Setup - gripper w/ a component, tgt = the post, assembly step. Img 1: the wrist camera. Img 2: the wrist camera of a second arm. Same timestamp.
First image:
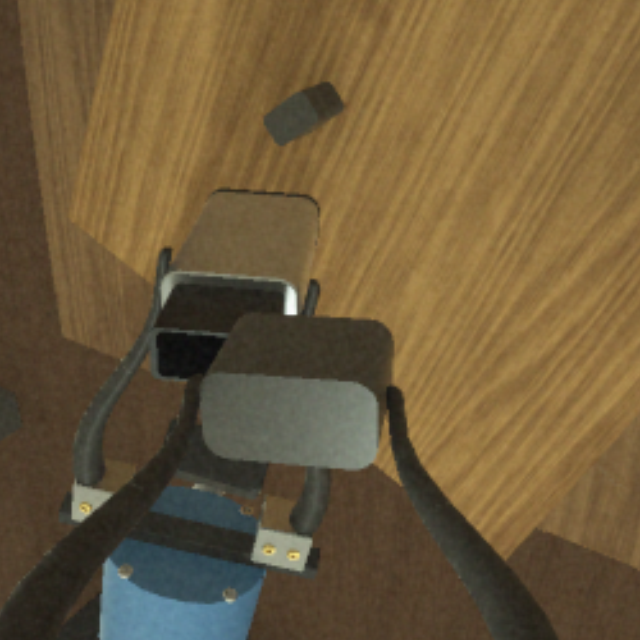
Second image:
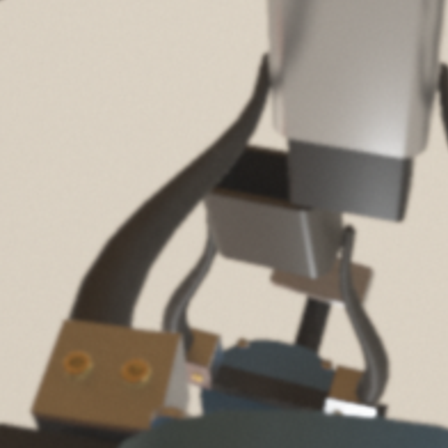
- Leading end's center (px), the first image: (313, 356)
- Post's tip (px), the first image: (210, 358)
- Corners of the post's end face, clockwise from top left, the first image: (148, 327), (274, 337), (271, 389), (150, 378)
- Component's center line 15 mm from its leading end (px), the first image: (299, 391)
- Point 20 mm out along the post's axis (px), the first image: (193, 405)
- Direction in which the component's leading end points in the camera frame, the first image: [0.21, -0.54, 0.82]
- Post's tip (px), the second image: (351, 193)
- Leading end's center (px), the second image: (266, 174)
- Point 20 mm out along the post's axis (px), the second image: (349, 244)
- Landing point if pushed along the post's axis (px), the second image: (265, 159)
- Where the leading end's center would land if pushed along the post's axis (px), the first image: (315, 344)
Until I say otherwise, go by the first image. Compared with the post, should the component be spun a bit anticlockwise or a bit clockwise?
clockwise
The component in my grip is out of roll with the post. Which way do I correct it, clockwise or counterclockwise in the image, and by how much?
Clockwise, by 5°.
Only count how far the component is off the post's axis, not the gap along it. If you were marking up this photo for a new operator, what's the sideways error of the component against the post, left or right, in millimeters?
Right, 21.7 mm
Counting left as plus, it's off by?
-21.7 mm
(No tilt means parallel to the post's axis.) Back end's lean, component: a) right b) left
b
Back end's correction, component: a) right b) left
a
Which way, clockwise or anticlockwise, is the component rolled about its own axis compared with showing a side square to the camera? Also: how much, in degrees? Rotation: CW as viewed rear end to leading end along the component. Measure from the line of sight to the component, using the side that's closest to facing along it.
Anticlockwise, 21°
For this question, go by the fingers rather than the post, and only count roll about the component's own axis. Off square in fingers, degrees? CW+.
-5°
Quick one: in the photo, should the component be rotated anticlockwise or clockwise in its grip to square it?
It should be rotated clockwise in its grip.
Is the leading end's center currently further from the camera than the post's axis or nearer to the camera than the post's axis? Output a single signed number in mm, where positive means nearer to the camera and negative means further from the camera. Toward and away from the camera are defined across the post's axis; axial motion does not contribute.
10.5
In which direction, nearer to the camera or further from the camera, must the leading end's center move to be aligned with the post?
Further
